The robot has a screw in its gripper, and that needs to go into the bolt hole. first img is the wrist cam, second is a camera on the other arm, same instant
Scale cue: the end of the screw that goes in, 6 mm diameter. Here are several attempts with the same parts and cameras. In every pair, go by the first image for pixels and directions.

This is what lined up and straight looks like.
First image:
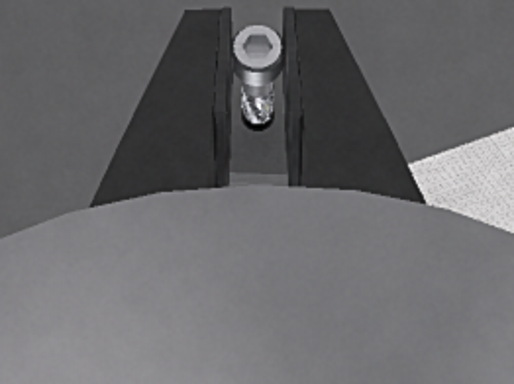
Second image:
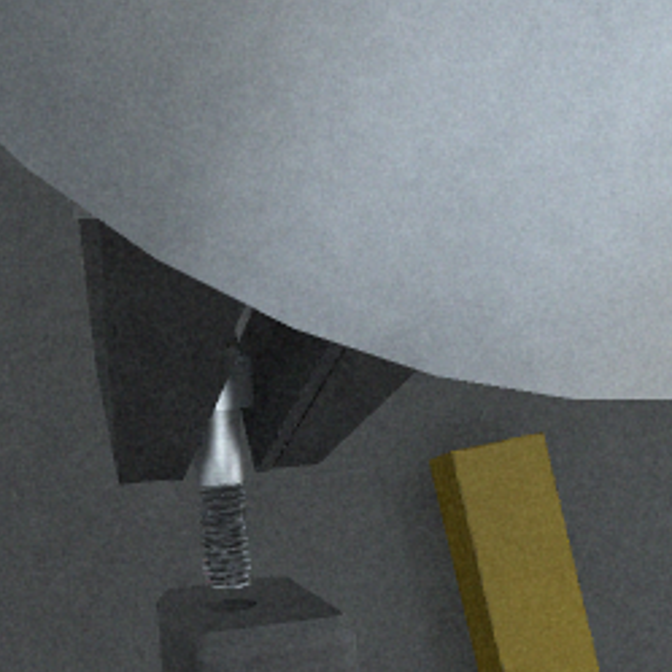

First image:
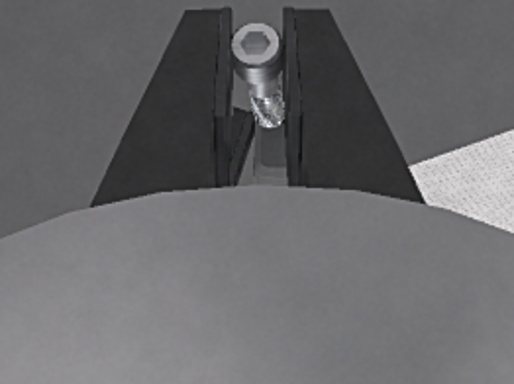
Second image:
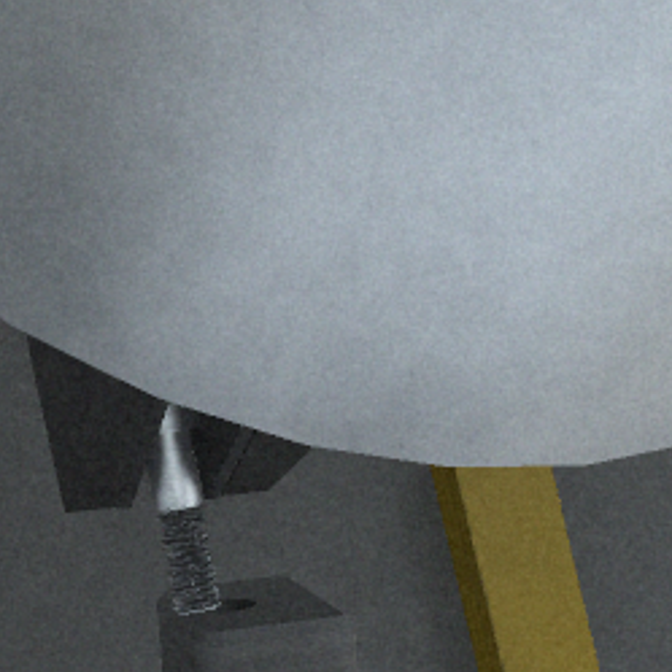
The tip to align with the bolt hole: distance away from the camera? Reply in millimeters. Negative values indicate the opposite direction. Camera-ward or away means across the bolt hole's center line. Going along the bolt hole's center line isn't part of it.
1.6
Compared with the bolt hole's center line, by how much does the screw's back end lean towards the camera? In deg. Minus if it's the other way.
-3.1
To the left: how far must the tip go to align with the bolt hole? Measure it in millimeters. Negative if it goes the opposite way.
-4.3
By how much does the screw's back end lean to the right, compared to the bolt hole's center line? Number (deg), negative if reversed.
-5.8
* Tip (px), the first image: (269,114)

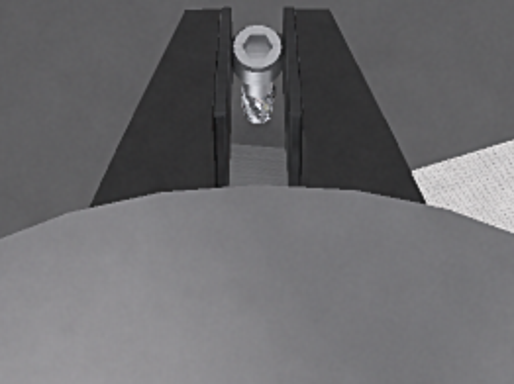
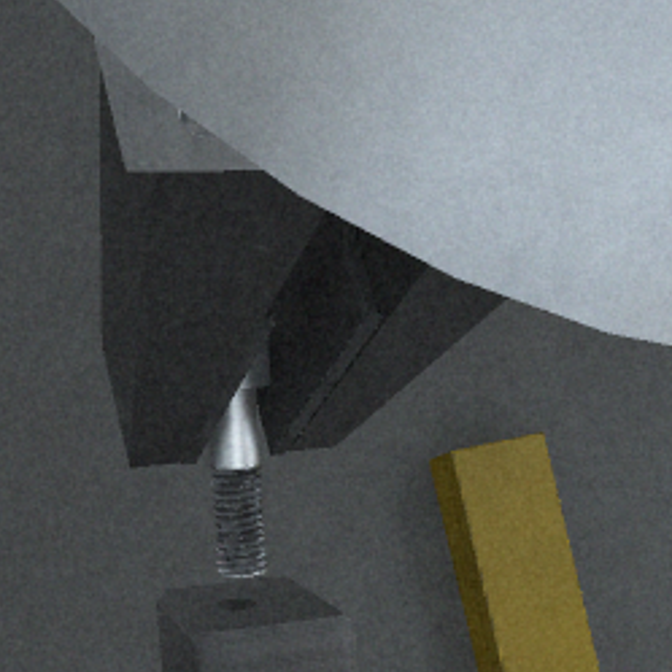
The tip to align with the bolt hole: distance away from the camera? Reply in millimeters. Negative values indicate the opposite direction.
6.6
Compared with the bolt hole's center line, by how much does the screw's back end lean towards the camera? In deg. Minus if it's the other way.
0.7
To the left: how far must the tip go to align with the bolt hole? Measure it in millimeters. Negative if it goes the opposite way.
-0.4
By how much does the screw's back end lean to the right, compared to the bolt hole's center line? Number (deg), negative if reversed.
0.0
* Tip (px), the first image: (257,110)

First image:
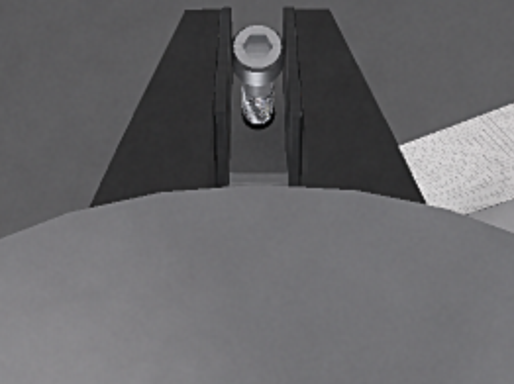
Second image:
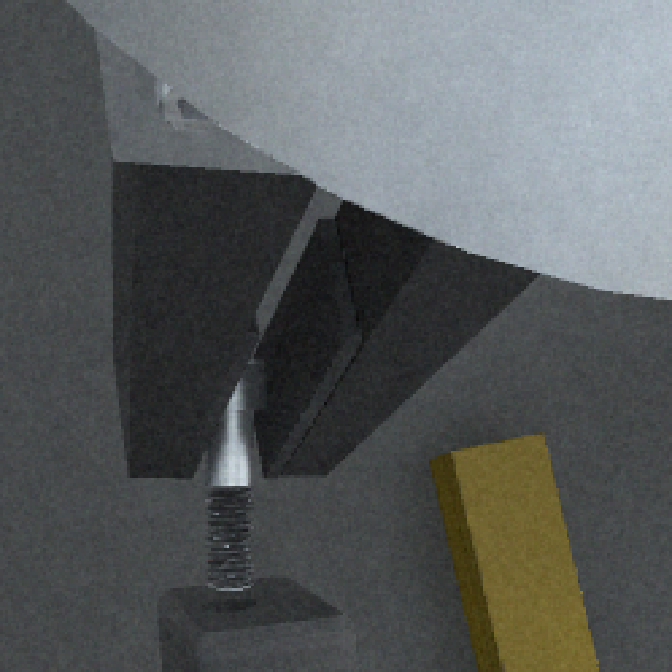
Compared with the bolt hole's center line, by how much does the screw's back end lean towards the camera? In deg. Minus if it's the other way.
-1.9
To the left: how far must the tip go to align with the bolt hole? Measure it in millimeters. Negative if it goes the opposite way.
0.1
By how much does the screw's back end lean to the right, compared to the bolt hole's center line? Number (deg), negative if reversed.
5.8
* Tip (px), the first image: (257,110)

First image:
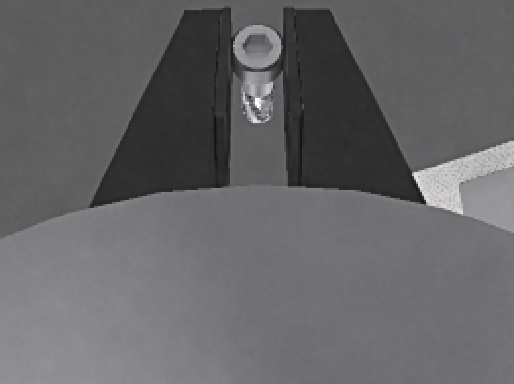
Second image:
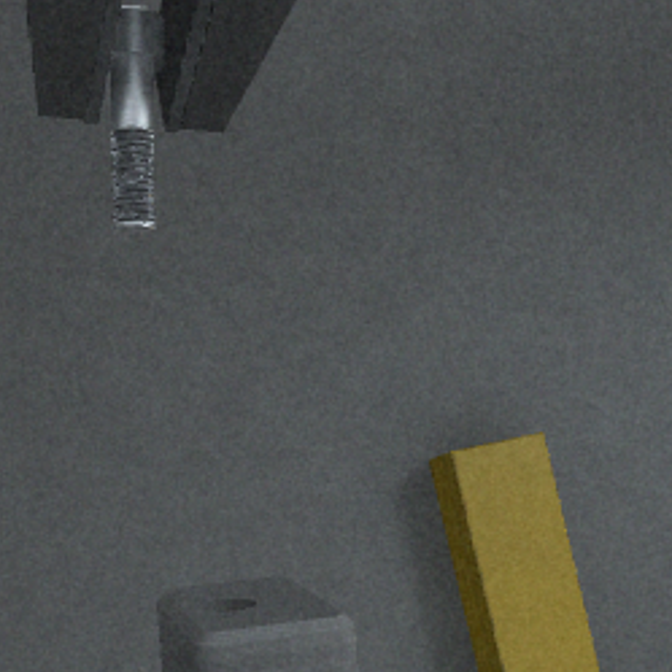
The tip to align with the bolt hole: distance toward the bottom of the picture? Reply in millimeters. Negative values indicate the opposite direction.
26.4
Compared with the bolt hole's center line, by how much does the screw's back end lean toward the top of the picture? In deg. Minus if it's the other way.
6.4
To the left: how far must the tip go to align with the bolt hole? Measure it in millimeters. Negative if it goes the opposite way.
-2.7
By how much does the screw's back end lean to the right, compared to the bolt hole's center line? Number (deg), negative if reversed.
5.4
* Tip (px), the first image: (257,110)
